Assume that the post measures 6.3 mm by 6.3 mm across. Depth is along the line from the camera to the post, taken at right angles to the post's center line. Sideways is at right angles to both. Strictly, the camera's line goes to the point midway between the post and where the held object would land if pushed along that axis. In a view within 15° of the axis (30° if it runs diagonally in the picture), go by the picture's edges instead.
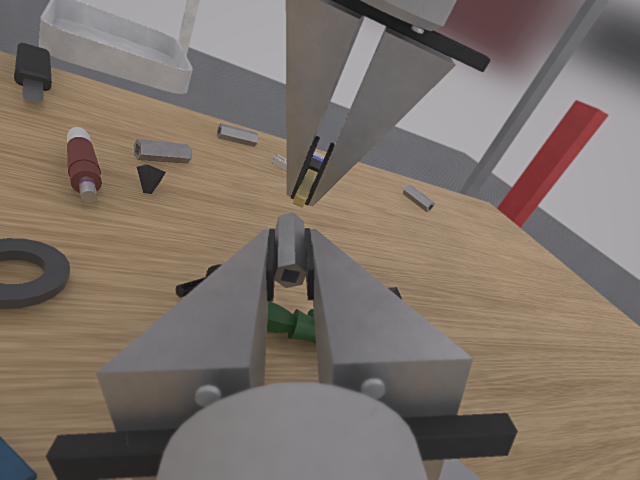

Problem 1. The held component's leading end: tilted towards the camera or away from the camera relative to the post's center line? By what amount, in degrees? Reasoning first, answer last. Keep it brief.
Leading end at [289, 223]
30 mm back along its center line: [290, 265]
If it were straight, that would be at [275, 254]
The difference has a component of 5.2 px away from the camera
At about 2.01 px/mm, that's 5.2 / 2.01 = 2.6 mm
Its tail end leans asin(2.6 / 30) = 5° that way, so its leading end points towards the camera
=> 5° towards

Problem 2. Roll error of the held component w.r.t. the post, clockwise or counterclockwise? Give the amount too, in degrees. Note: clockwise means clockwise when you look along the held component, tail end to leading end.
4° counterclockwise

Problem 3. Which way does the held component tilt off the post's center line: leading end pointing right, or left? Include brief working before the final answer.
Leading end at [289, 223]
30 mm back along its center line: [290, 265]
If it were straight, that would be at [275, 254]
The difference has a component of 17.6 px right
At about 2.39 px/mm, that's 17.6 / 2.39 = 7.4 mm
Its tail end leans asin(7.4 / 30) = 14° that way, so its leading end points left
=> Left

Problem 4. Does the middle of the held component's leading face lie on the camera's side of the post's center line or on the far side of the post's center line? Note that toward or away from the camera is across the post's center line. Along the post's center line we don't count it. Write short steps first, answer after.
Leading end at [289, 223], post at [299, 201]
Gap along the axis ≈ 22.1 mm
Pushed straight on, it lands at [297, 206]
Its miss has a component of 4.9 px away from the camera
Scale that way ≈ 1.71 px/mm
Offset = 4.9 / 1.71 = 2.9 mm
=> Far side

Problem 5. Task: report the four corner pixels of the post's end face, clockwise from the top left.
[296, 195], [305, 199], [301, 207], [292, 203]

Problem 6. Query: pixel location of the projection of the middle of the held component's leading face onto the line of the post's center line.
[291, 218]
